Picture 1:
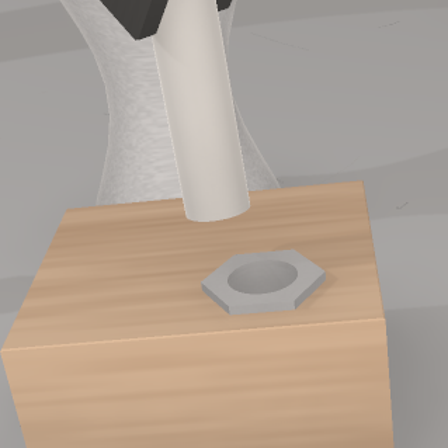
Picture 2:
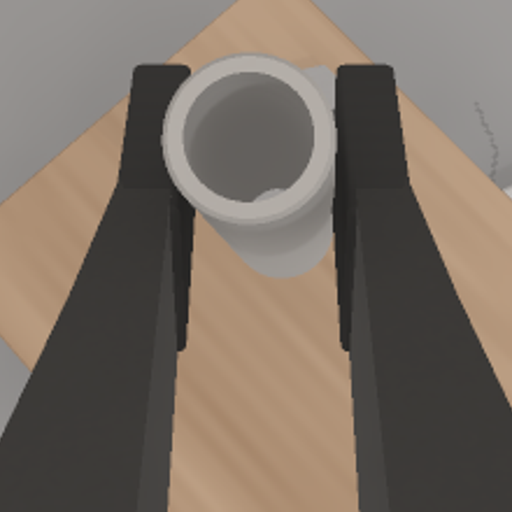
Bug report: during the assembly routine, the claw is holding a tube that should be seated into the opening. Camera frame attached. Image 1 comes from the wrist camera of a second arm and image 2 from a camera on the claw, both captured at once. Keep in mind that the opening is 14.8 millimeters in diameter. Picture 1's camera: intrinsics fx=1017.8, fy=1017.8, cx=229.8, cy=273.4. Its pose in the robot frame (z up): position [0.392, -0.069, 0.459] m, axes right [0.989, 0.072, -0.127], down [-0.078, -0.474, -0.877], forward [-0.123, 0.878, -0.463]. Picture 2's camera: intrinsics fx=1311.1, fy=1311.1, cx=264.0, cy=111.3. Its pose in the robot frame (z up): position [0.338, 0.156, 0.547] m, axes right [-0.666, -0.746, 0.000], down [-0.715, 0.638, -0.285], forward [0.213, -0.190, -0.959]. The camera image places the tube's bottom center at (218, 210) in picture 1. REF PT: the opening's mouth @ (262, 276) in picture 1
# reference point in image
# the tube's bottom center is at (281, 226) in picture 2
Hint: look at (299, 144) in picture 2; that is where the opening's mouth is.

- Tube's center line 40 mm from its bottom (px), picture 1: (184, 23)
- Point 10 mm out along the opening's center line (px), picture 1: (257, 233)
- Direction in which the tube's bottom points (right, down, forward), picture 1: [0.17, 0.92, 0.36]
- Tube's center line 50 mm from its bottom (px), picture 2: (264, 178)
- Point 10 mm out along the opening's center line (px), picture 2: (301, 126)
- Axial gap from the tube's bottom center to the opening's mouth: 10.7 mm
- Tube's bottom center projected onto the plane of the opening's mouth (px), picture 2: (281, 241)
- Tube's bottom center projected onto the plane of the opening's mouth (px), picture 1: (224, 254)

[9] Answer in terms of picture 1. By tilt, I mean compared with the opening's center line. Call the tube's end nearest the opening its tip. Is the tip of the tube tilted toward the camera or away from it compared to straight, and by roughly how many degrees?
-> Toward the camera, 6°

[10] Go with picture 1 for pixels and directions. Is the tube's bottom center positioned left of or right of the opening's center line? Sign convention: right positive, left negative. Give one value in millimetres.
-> -7.4

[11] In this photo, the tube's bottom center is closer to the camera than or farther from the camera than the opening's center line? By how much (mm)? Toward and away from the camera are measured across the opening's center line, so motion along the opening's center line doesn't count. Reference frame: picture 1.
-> Farther, 12.8 mm

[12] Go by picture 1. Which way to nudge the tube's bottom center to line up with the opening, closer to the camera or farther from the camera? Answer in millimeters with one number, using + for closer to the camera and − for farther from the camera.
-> 12.8

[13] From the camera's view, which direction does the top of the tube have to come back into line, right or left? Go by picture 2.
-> Right

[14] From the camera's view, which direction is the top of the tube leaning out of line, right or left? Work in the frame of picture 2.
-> Left
